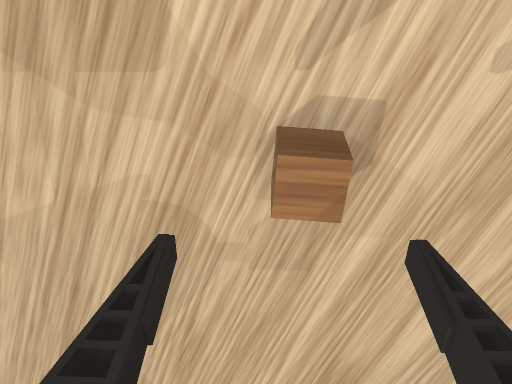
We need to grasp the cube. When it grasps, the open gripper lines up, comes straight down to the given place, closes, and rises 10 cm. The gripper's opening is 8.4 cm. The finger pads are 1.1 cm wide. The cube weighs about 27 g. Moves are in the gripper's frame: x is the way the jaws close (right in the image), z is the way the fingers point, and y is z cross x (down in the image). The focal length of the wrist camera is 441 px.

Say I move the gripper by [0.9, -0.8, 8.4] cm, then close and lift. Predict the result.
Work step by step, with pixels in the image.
Open fingertips: [220, 135] and [383, 138]
Their height above the table: 0.8 cm
Way in: clear.
The fingers overlap it by 2.7 cm from their tips.
Width at the pads: 3.5 cm
Once gripped, the pads press on it head-on.
Weight: about 27 g
Center of mass: [308, 173], 1.6 cm horizontally from the middle of where it's gripped
The pads can hold that.
Answer: It's held firmly, and lifts cleanly.
